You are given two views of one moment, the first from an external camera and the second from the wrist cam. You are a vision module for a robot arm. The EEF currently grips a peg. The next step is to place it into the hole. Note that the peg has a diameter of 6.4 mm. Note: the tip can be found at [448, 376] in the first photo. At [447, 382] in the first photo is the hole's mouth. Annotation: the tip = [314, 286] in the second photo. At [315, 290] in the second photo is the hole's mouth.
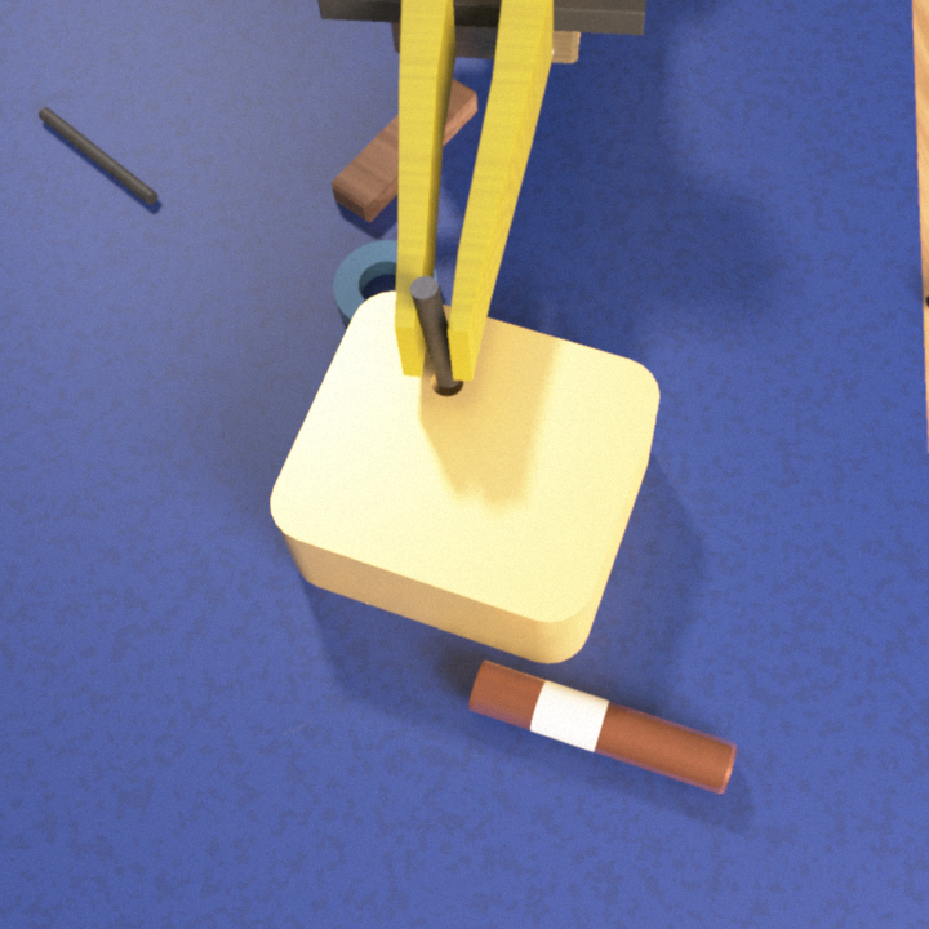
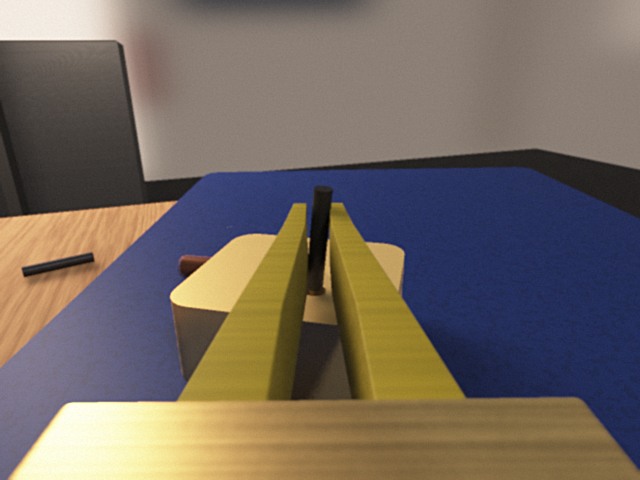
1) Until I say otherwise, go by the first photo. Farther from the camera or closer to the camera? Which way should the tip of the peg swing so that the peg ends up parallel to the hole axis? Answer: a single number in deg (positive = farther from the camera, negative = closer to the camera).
5
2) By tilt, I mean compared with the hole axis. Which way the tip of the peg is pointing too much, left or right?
It points too much to the right.
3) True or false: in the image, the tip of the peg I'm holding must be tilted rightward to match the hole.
False
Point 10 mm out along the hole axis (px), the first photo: [445, 362]
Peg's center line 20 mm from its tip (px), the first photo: [436, 331]
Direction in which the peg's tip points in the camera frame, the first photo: [0.14, 0.48, 0.87]
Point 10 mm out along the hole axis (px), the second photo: [314, 265]
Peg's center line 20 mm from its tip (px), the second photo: [318, 236]
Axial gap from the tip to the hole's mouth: 2 mm
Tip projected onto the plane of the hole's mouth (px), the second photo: [314, 291]
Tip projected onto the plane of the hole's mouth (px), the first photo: [449, 380]
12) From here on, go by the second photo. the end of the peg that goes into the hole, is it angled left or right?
left
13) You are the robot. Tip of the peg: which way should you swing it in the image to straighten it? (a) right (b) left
a
